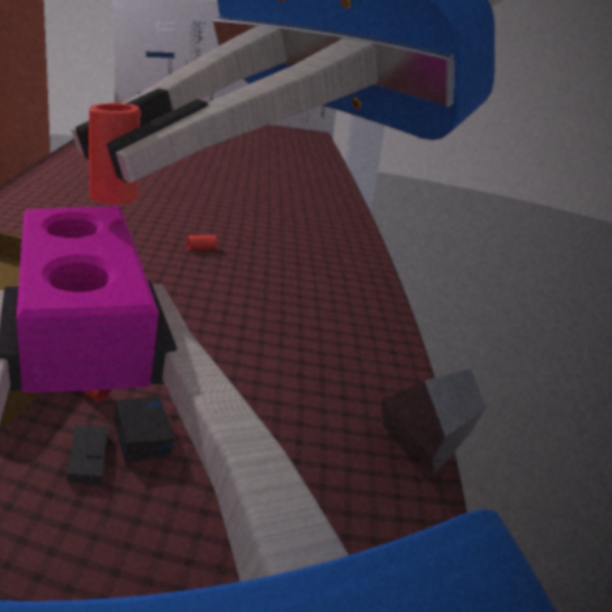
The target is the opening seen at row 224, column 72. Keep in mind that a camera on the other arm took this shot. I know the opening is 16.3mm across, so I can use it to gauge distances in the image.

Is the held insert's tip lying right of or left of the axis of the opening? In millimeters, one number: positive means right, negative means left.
13
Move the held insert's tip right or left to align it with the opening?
Left
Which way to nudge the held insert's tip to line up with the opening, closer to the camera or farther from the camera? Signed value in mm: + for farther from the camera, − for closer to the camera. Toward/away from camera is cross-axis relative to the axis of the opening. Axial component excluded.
-8
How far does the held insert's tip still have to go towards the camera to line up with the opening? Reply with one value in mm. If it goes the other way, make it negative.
8
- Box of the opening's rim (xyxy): [46, 214, 97, 235]
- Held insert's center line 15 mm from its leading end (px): (114, 151)
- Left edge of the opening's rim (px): (46, 224)
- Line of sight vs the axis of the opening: 65°
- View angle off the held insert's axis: 69°
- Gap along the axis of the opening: 7 mm
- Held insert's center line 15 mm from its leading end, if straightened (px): (114, 151)
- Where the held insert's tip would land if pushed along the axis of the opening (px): (113, 214)
